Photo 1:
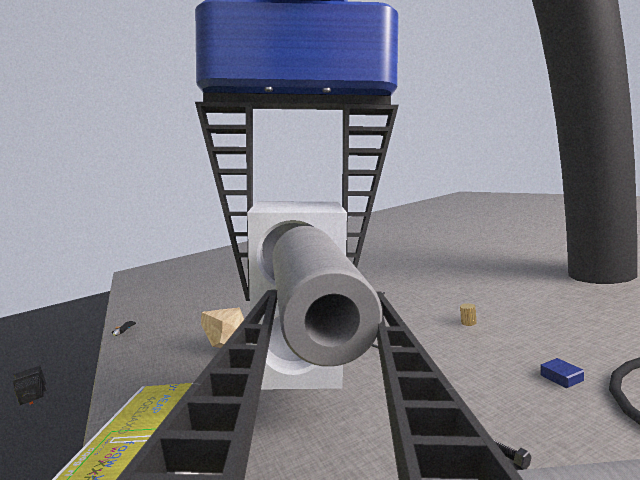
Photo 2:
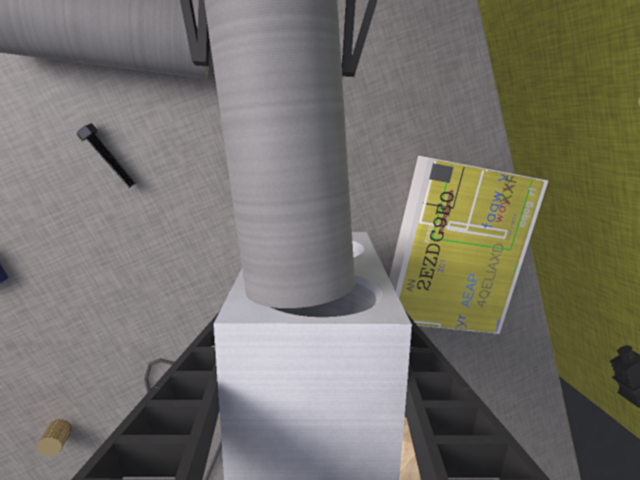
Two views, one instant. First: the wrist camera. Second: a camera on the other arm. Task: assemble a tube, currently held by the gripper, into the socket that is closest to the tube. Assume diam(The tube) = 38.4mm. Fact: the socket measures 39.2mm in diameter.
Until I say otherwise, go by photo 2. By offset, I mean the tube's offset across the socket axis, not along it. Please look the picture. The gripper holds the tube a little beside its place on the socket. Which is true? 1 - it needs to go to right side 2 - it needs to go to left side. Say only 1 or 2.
1
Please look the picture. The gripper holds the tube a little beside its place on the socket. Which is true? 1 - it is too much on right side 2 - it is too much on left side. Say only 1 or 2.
2
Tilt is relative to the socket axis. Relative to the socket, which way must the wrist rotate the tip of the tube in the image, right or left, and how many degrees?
Left, 5 degrees
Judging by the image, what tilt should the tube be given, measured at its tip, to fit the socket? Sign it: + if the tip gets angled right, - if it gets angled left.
-5°
